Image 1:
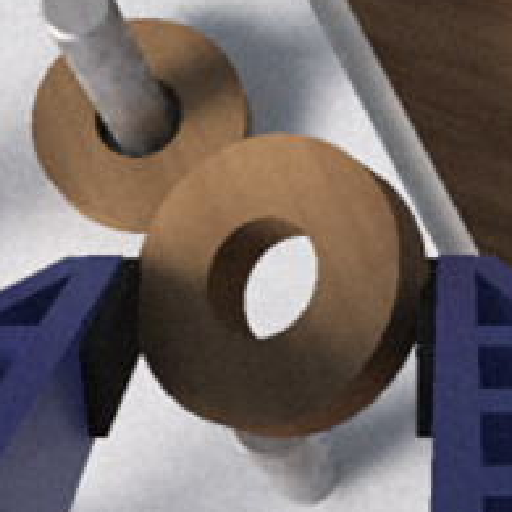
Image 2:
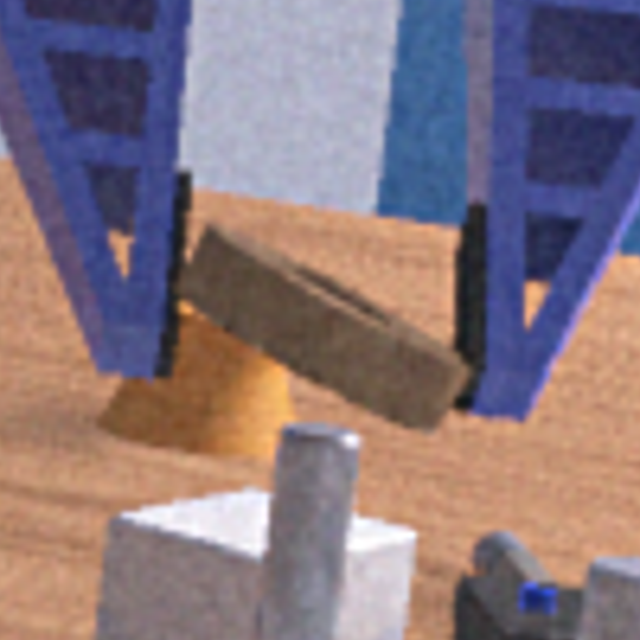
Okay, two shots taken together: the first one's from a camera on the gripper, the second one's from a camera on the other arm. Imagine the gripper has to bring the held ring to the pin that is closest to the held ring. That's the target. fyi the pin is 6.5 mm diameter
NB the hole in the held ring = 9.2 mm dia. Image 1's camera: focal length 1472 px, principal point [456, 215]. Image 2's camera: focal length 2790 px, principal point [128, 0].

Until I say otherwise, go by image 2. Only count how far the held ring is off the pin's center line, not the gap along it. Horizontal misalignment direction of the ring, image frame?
left
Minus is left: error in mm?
-1.9 mm
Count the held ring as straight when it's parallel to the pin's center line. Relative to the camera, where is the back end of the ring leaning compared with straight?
Away from the camera
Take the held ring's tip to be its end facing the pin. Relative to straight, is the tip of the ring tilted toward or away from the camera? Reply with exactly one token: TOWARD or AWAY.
TOWARD
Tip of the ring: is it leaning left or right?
Left.
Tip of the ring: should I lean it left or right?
Right.
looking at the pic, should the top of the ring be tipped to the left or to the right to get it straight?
left
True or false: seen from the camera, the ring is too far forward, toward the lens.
True
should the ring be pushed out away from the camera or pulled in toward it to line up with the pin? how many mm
pushed out away from the camera, 8.9 mm
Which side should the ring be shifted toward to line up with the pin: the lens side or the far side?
the far side
